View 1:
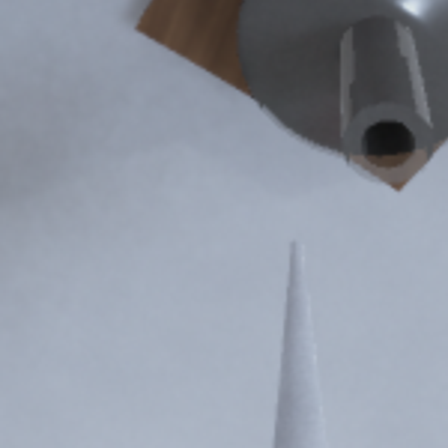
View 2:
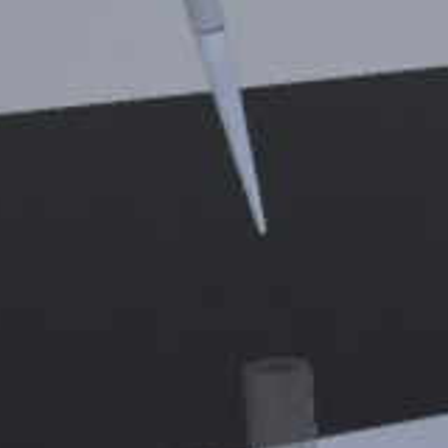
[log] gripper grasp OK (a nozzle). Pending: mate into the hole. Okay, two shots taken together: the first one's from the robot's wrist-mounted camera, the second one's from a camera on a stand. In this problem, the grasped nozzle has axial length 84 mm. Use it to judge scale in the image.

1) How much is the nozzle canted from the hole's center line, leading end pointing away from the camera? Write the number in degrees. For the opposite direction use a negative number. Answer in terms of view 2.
1

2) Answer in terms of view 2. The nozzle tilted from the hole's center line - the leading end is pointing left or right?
right

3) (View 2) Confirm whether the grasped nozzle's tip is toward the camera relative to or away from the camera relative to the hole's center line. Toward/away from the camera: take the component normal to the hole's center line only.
away

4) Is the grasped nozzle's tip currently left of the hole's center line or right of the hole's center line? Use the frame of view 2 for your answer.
left

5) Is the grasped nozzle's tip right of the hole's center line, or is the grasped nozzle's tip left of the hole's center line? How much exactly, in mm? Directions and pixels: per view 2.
1.1 mm left

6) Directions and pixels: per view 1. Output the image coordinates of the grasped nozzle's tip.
[296, 243]

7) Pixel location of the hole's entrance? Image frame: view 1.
[388, 144]

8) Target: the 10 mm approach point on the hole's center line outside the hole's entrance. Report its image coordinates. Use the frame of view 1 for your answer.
[391, 174]

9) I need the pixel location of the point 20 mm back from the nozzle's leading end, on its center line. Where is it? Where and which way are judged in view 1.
[298, 358]

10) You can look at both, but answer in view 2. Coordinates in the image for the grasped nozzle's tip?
[263, 232]

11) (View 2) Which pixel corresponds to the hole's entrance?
[277, 367]

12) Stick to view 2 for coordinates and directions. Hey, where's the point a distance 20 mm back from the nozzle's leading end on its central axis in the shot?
[237, 136]

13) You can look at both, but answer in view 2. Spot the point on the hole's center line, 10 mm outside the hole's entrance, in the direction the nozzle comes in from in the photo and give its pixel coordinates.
[274, 318]

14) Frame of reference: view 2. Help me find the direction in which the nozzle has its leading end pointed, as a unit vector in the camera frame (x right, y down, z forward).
[0.19, 0.93, 0.32]

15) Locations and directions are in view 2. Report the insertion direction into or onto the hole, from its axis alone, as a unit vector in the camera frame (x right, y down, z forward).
[0.01, 0.96, 0.29]

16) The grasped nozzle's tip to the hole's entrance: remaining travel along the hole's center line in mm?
24.9 mm

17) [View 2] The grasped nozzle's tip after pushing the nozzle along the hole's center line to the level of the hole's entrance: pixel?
[270, 351]

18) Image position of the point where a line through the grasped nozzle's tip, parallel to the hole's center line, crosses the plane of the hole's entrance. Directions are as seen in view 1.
[301, 160]
